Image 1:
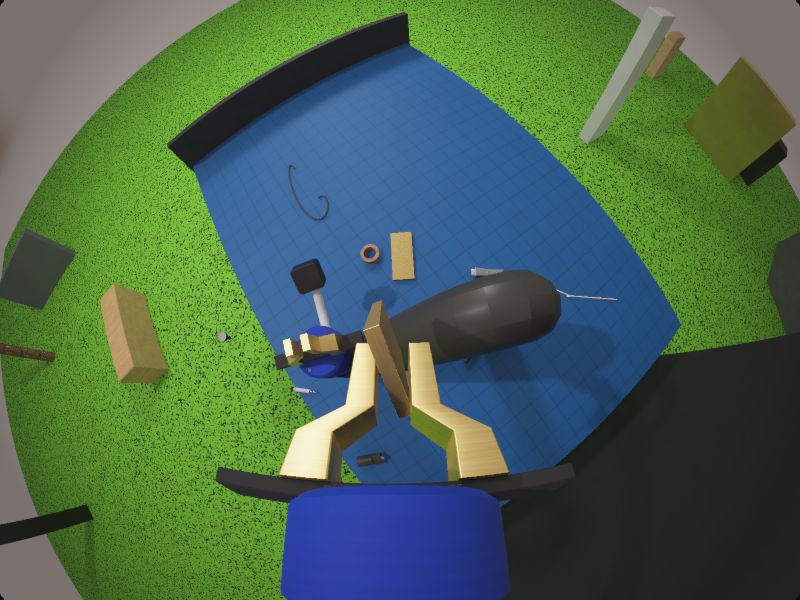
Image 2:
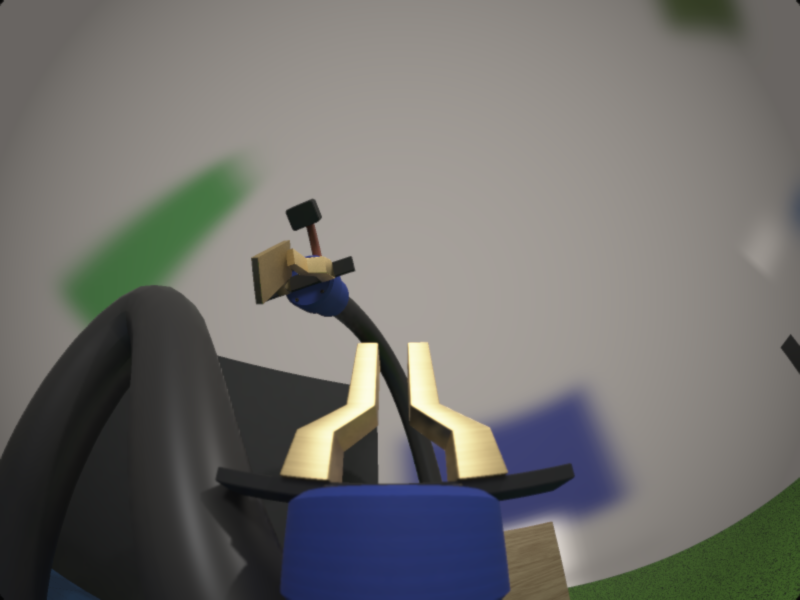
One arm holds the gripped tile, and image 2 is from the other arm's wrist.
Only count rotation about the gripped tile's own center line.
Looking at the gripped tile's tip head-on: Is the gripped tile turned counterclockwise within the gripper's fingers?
No

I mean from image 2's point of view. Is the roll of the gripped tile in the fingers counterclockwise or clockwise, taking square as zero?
Clockwise

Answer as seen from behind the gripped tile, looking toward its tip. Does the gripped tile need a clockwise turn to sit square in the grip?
Yes
